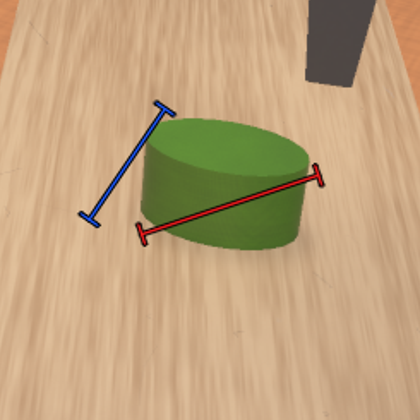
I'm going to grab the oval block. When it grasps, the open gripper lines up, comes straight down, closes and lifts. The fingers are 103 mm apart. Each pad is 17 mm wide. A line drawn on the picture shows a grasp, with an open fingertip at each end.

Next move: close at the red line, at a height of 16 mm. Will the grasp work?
Yes.
